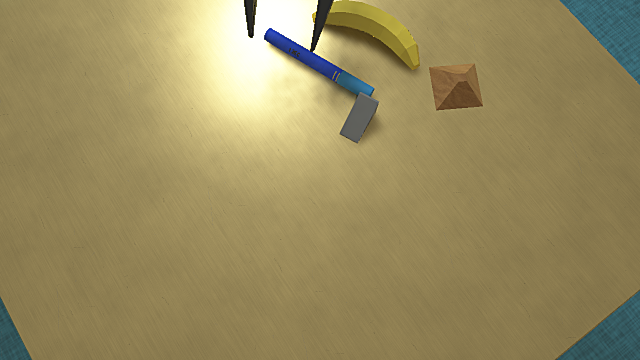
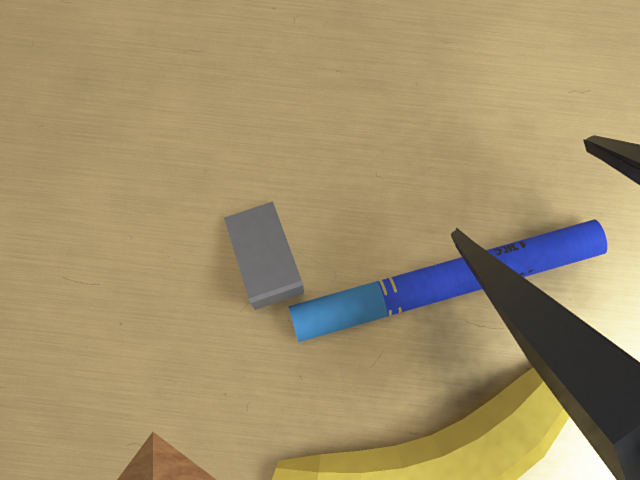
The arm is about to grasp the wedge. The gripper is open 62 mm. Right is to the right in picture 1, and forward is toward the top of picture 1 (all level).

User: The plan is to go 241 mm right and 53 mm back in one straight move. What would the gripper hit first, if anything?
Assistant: Nothing
